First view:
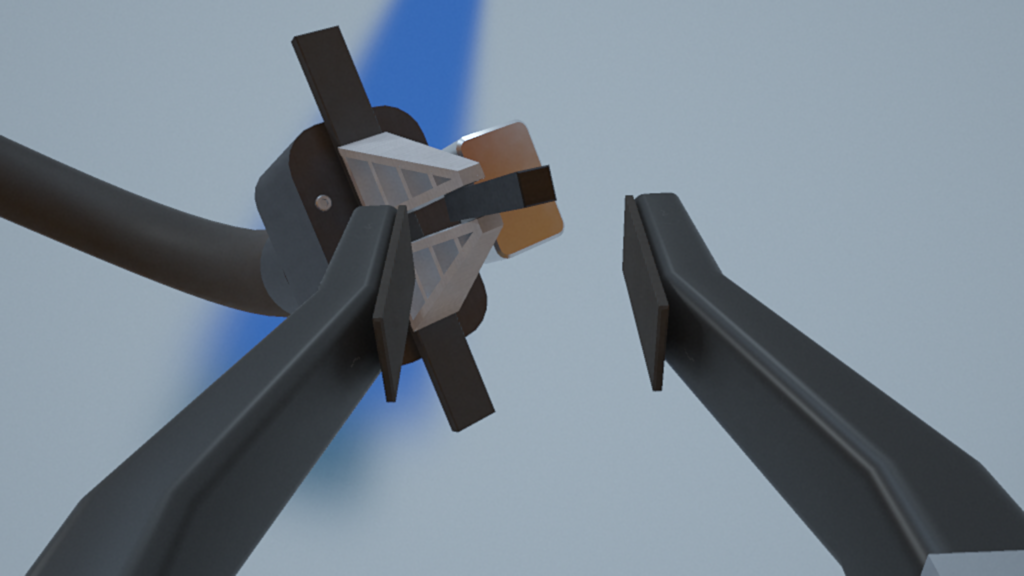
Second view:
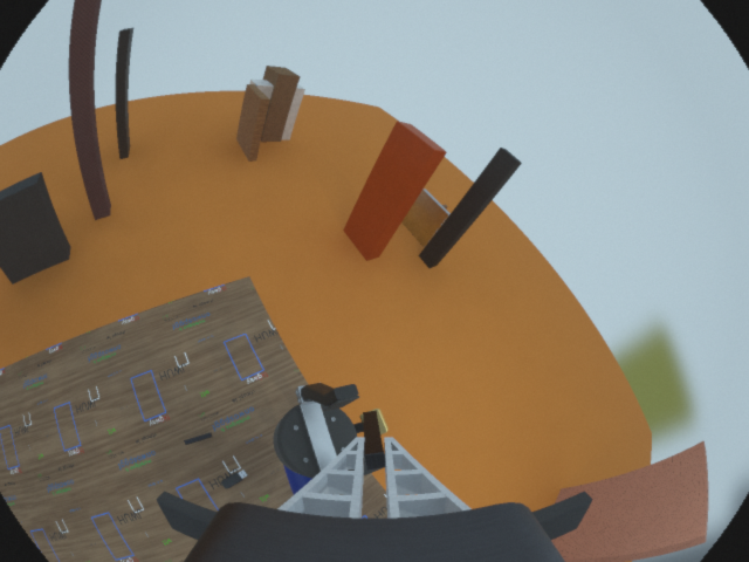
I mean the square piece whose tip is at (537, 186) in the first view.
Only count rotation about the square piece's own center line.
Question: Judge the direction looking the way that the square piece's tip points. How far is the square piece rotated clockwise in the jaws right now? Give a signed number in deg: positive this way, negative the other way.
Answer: -8.2

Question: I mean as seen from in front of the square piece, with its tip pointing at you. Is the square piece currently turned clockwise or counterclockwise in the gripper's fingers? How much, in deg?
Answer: Clockwise, 8.2 degrees
